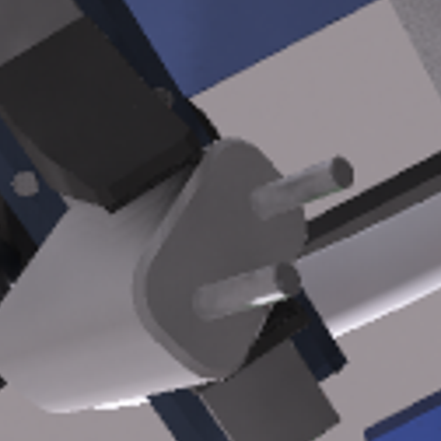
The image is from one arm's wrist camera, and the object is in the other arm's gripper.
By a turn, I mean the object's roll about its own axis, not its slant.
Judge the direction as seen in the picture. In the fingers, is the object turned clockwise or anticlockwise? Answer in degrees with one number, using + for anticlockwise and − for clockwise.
+15
